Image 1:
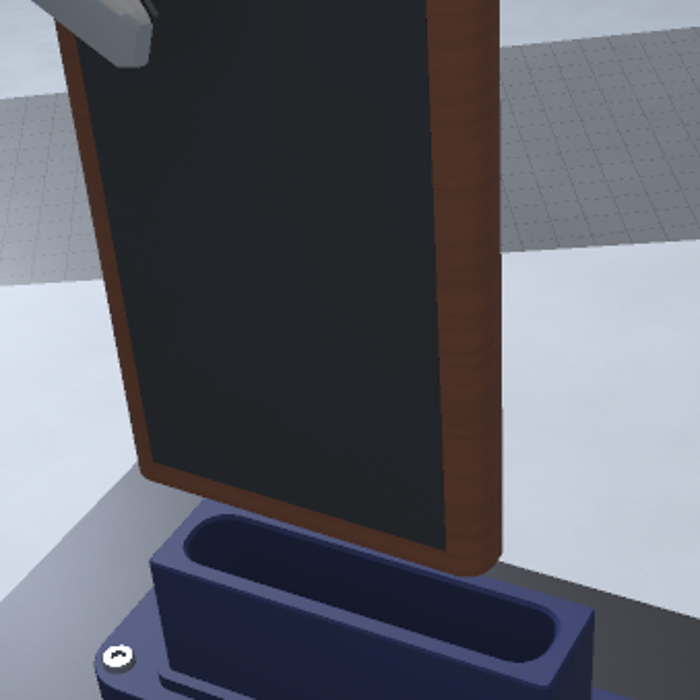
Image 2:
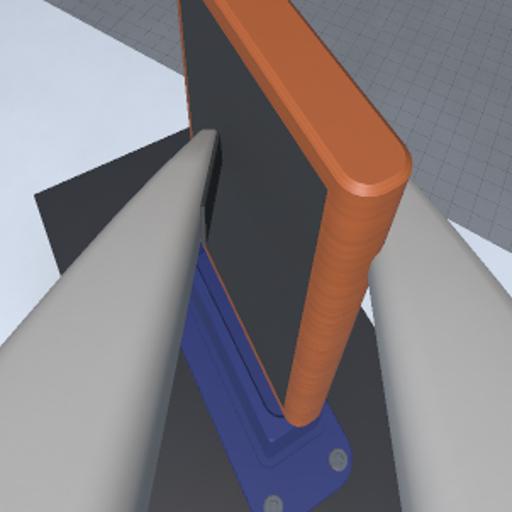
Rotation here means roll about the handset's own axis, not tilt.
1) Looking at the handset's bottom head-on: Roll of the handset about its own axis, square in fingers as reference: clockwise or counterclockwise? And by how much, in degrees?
Clockwise, 30°
